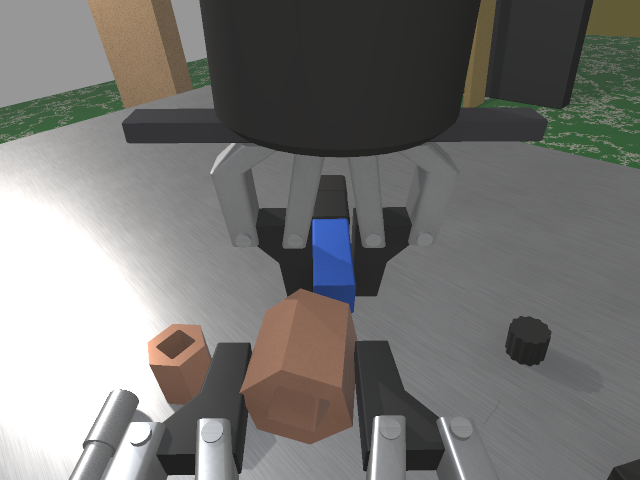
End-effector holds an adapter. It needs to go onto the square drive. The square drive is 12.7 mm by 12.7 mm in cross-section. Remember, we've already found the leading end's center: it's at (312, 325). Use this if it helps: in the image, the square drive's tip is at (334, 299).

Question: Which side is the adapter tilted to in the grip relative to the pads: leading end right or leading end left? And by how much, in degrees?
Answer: Right, 8 deg

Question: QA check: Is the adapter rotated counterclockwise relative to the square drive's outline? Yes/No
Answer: No

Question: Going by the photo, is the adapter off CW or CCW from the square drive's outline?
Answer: It's off 17° CW.

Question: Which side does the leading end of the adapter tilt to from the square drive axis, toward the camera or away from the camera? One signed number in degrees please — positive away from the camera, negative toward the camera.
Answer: +7

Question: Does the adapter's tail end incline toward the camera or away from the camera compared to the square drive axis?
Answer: Toward

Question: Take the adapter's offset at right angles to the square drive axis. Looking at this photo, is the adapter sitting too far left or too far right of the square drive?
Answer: It's sitting too far left.

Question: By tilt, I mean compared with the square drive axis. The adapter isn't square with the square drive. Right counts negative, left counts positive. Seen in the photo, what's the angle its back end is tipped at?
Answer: 7°

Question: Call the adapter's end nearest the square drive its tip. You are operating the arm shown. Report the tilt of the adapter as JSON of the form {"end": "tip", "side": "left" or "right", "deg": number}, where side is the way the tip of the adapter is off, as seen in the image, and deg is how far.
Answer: {"end": "tip", "side": "right", "deg": 7}

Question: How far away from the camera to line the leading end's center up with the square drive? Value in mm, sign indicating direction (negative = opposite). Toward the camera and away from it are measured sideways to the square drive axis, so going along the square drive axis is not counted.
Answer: -0.2
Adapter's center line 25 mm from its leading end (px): (298, 399)
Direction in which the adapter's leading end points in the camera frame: [0.11, -0.54, 0.83]
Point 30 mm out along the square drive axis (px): (339, 389)
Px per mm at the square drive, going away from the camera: 2.2
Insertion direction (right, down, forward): [-0.02, -0.64, 0.77]
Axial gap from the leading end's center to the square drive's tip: 9.2 mm
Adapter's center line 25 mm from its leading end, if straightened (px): (312, 406)
